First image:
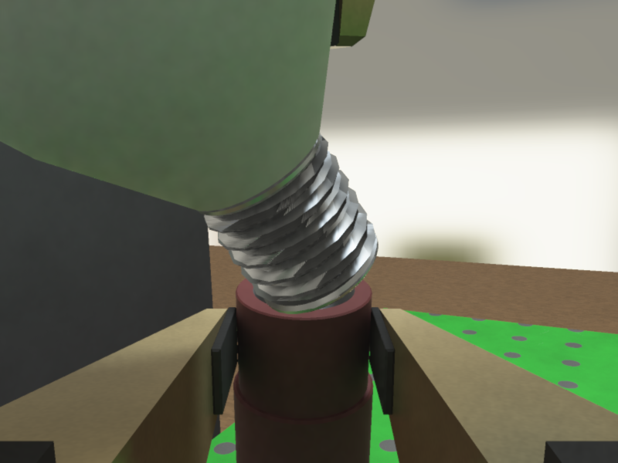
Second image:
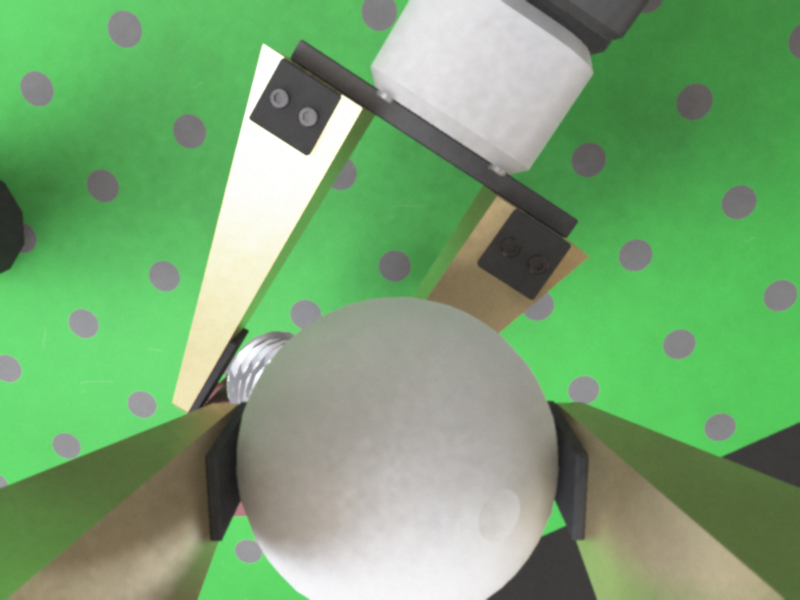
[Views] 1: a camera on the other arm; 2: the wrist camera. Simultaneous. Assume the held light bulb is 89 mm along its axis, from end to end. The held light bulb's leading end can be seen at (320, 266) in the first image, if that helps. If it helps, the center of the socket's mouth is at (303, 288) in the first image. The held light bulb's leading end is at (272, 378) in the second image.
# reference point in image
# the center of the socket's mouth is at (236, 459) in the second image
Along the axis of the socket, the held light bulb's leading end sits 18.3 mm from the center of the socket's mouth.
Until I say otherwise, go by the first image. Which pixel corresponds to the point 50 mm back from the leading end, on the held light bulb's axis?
(168, 30)
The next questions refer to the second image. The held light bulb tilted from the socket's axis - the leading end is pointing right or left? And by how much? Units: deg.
left, 33 degrees
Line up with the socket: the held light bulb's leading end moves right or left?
left
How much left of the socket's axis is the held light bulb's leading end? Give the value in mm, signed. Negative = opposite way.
-14.6
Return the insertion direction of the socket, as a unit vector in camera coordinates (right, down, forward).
[0.00, -0.15, 0.99]
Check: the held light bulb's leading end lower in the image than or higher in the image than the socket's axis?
higher
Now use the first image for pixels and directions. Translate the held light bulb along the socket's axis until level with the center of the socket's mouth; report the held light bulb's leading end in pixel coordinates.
(318, 350)
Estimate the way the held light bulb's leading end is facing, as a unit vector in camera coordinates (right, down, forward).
[0.46, 0.72, 0.51]
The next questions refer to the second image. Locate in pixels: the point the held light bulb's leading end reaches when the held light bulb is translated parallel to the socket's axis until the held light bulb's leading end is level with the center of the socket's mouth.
(284, 362)
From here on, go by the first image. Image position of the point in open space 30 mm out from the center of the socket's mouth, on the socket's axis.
(304, 174)
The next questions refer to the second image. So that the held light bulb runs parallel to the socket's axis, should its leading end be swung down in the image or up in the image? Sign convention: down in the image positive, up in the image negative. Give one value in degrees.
+1
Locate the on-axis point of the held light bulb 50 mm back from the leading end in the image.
(370, 437)
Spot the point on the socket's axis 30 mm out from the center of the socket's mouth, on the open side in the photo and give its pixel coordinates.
(208, 504)
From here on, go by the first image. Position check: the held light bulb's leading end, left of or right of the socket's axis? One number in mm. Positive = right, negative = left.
+3.6
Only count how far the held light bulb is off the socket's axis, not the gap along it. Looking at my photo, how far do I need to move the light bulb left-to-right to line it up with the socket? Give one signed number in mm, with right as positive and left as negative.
-3.6 mm
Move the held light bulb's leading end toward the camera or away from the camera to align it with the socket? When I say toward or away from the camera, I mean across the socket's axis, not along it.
away
